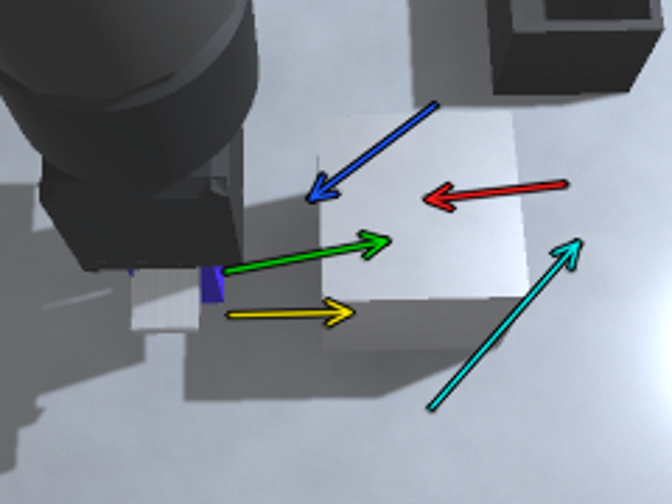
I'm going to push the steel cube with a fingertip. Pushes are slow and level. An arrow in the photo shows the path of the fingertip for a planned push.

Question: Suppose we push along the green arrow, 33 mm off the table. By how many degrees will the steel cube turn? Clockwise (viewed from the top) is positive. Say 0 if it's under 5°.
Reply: 0
